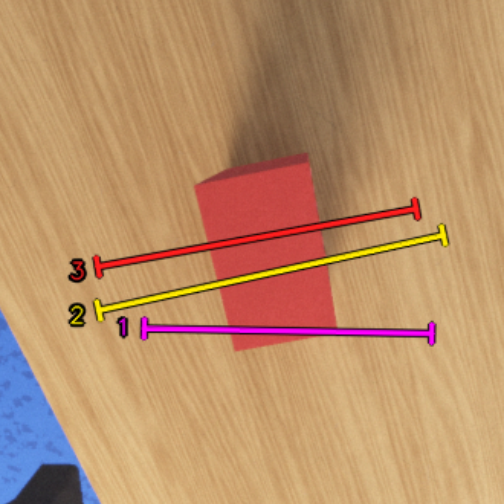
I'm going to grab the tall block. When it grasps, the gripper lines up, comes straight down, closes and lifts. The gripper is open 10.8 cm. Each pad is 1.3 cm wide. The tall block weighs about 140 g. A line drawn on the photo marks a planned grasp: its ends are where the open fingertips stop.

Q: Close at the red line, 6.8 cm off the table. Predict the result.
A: It's held firmly, and lifts cleanly.
